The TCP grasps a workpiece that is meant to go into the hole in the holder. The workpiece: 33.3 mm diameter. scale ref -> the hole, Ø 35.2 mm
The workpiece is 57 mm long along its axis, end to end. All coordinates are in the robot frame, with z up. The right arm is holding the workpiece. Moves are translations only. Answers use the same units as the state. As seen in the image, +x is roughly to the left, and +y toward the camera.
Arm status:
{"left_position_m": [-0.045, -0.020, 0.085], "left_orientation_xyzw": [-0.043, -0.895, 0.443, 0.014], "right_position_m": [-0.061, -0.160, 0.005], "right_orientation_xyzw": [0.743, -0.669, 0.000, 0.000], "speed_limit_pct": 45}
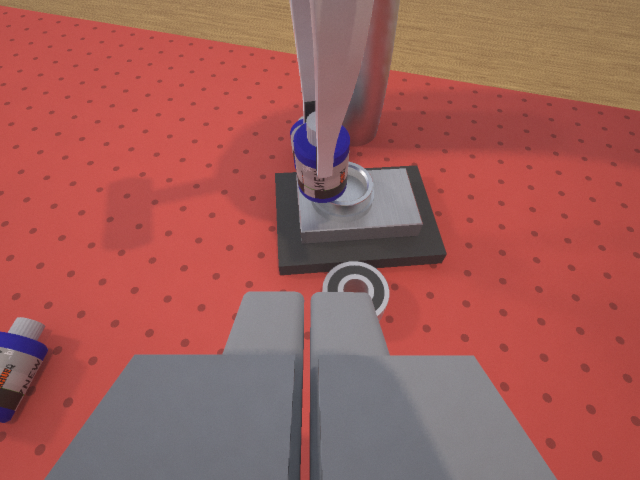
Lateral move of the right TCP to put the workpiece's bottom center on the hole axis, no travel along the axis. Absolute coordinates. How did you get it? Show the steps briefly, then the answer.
Now at [-0.061, -0.160, 0.005]
Move by [-0.017, -0.013, 0.000]
x: -0.061 - 0.017 = -0.078
y: -0.160 - 0.013 = -0.173
z: 0.005 + 0.000 = 0.005
Final answer: [-0.078, -0.173, 0.005]
